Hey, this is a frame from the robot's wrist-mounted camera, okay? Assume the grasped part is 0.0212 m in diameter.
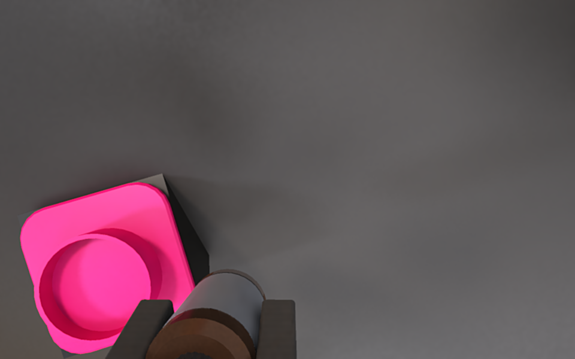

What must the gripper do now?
Tilt the grasped part's rear end 5.8° right and 3.0° up in the image, pivoting on its leading end. Move the grasped part 40.2 mm left. Then push it straight in.
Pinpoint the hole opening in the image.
[93, 289]
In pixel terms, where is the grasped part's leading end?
[230, 302]
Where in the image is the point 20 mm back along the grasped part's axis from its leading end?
[210, 346]
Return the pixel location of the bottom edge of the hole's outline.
[93, 340]
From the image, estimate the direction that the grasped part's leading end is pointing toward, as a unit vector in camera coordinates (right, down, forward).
[0.03, -0.06, 1.00]
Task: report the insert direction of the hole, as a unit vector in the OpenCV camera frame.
[-0.07, -0.01, 1.00]
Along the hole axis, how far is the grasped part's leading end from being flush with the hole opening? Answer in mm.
4.8 mm
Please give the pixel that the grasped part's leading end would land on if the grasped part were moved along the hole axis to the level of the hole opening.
[232, 295]
